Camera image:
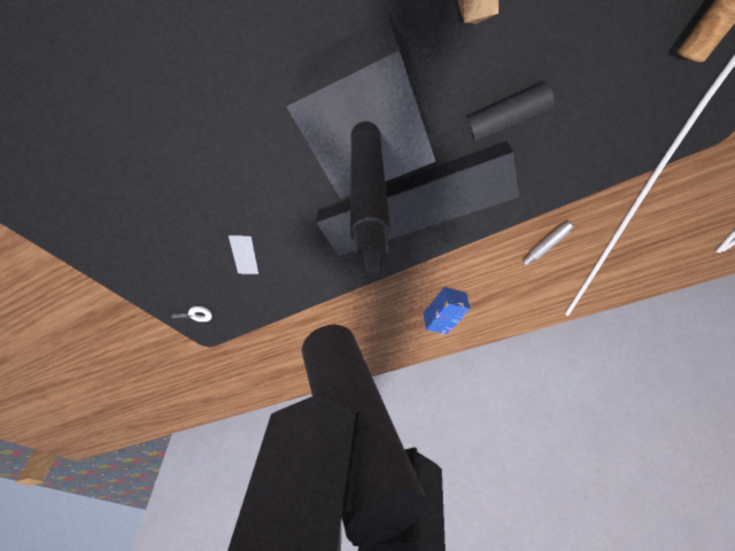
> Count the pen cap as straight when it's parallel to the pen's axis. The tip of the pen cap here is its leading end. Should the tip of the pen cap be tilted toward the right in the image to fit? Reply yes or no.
yes

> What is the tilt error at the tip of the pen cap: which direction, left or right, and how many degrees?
Left, 16°

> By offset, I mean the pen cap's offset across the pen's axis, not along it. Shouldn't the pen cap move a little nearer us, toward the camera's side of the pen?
Yes

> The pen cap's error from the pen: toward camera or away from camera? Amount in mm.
Away from camera, 12.7 mm.

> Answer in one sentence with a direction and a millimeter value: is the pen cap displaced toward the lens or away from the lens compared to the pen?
It is displaced 12.7 mm away from the lens.

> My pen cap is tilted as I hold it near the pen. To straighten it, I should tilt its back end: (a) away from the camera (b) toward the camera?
a

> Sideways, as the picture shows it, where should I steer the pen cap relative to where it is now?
Further right
